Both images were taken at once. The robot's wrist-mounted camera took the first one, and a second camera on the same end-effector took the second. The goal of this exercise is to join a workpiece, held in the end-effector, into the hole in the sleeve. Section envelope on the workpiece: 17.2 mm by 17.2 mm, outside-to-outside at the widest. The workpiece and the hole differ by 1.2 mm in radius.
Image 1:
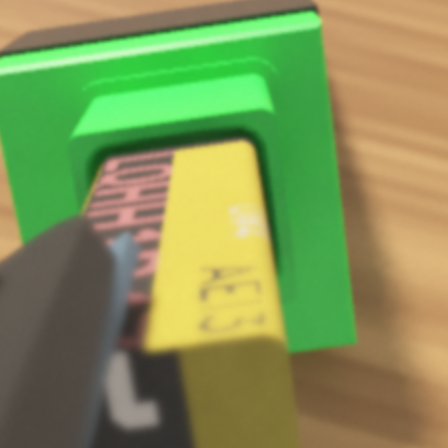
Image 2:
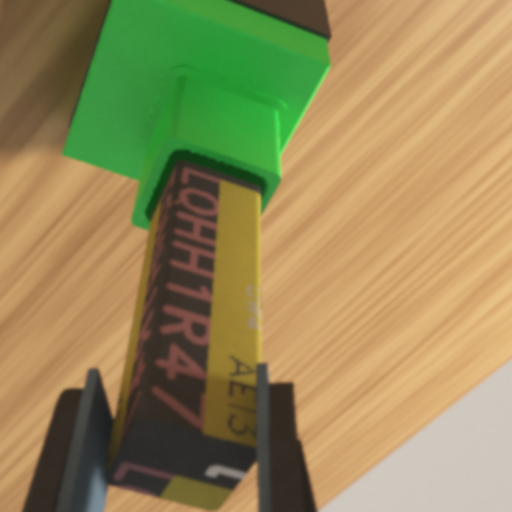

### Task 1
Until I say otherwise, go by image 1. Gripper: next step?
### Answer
It's lined up and straight, so slide it straight in.

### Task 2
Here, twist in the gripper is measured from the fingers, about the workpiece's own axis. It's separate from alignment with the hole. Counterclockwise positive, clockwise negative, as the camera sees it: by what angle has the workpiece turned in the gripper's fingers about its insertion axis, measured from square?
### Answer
-27°

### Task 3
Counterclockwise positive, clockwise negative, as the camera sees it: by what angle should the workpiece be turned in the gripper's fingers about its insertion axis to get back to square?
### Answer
27°
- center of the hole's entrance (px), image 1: (185, 221)
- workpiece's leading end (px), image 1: (187, 220)
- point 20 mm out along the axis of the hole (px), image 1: (180, 281)
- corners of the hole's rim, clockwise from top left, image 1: (85, 151), (258, 126), (280, 289), (116, 312)
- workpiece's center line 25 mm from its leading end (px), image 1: (181, 299)
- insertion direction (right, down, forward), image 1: [-0.01, -0.32, 0.95]
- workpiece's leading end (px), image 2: (204, 205)
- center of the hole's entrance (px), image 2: (203, 201)
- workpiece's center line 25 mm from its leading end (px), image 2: (195, 299)
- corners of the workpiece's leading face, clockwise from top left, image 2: (178, 158), (262, 187), (228, 248), (148, 222)
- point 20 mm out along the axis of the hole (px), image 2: (196, 273)
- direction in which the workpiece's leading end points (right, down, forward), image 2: [0.05, -0.59, 0.81]
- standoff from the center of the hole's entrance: 0.8 mm
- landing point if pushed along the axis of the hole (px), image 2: (204, 202)
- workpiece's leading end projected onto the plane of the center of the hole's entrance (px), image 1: (188, 218)
